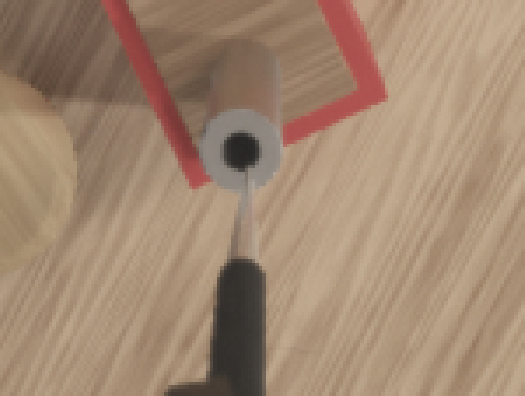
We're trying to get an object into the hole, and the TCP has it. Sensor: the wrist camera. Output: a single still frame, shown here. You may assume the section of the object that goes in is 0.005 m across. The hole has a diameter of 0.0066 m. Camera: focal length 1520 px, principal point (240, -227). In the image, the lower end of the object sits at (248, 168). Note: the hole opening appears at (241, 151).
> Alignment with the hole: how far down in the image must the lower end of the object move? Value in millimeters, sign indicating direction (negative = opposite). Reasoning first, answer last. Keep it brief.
Leading end at (248, 168), hole at (241, 151)
Gap along the axis ≈ 1.3 mm
Pushed straight in, it lands at (248, 166)
Its miss has a component of 15.2 px down in the image
Scale that way ≈ 6.02 px/mm
Offset = 15.2 / 6.02 = 2.5 mm
Answer: -2.5

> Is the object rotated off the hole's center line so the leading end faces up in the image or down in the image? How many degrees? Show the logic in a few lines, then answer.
Leading end at (248, 168)
50 mm back along its center line: (242, 271)
If it were straight, that would be at (243, 272)
The difference has a component of 0.2 px up in the image
At about 7.55 px/mm, that's 0.2 / 7.55 = 0.0 mm
Its back end leans asin(0.0 / 50) = 0° that way
Answer: 0°

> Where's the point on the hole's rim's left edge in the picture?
(221, 151)

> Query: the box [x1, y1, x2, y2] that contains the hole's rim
[221, 131, 261, 171]

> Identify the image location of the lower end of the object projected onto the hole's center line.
(241, 153)

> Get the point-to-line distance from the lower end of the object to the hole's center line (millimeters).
2.8 mm
